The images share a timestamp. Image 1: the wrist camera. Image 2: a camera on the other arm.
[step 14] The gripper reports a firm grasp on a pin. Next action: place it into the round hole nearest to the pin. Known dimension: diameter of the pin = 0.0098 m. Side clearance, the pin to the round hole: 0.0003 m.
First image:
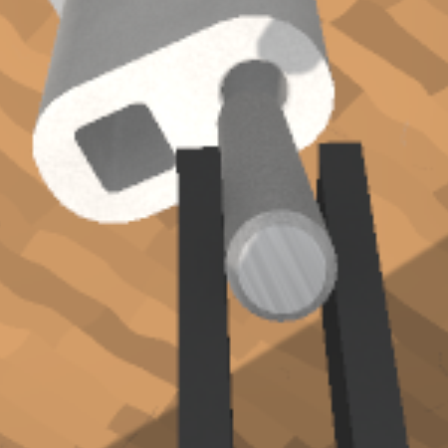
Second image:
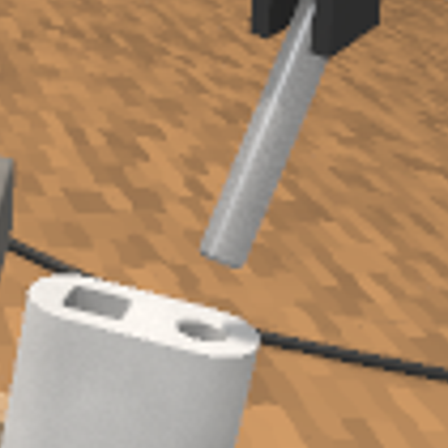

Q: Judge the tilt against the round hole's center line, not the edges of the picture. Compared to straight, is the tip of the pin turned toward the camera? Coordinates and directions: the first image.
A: No
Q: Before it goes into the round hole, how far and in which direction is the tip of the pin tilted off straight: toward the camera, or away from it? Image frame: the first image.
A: 19° away from the camera
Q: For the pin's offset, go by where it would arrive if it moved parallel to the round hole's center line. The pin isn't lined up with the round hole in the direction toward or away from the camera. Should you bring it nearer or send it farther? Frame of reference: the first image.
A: Farther
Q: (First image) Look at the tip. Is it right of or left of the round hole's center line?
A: left
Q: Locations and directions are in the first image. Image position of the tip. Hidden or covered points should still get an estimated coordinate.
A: [251, 123]
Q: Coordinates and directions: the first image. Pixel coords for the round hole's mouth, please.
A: [255, 91]
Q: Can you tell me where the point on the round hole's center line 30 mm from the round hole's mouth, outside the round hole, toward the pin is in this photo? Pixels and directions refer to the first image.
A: [265, 200]
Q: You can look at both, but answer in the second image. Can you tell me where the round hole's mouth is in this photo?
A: [202, 329]
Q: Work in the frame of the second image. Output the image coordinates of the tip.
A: [219, 262]
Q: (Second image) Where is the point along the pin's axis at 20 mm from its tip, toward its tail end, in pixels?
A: [256, 170]
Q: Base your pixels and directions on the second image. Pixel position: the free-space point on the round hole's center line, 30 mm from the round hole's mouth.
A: [233, 191]
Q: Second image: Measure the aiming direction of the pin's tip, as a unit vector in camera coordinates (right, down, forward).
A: [-0.38, 0.93, 0.03]
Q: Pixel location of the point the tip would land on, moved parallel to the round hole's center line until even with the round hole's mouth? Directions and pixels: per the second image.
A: [205, 325]
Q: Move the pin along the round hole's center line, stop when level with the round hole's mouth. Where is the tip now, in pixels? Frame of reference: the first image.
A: [247, 77]
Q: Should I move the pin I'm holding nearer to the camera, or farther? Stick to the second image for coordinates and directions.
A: I should move it nearer.
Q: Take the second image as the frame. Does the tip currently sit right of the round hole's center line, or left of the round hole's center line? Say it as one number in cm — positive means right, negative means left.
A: 0.03
